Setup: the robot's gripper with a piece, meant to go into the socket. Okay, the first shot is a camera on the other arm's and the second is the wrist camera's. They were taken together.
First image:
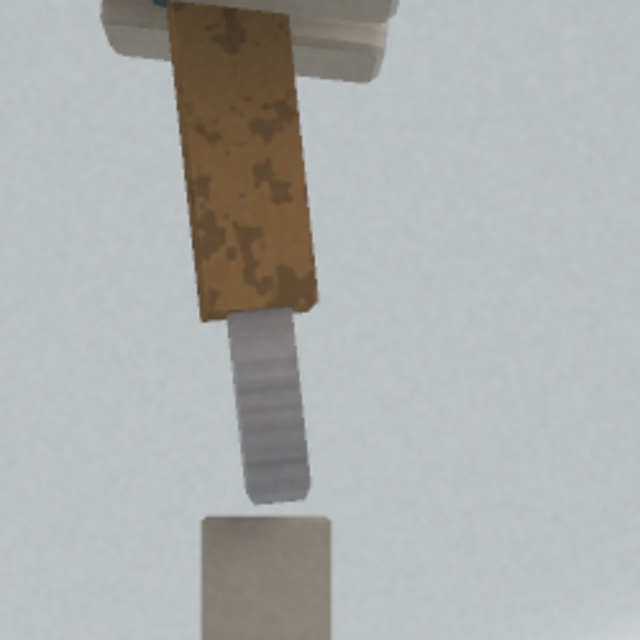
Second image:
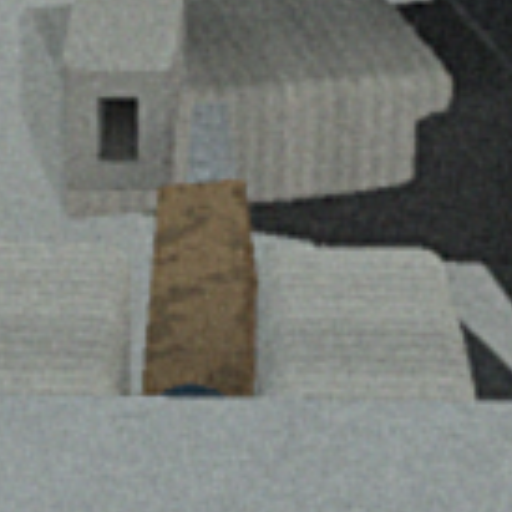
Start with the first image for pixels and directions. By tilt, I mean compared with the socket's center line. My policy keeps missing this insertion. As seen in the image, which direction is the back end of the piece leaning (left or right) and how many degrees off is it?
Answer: Left, 6 degrees
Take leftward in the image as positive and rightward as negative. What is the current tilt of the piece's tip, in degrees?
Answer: -6°
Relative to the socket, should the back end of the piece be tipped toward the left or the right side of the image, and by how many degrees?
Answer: Toward the right side, 6 degrees
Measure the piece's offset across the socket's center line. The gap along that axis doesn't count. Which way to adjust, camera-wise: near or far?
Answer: Far.
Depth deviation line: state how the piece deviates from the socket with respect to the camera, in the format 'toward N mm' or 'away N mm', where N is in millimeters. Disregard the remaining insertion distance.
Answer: toward 5.7 mm
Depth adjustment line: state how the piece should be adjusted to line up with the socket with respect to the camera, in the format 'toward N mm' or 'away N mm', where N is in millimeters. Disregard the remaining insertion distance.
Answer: away 5.7 mm
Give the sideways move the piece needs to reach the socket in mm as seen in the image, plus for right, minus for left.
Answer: -0.9 mm
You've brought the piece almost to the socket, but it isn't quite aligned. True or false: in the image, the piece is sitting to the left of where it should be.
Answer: False
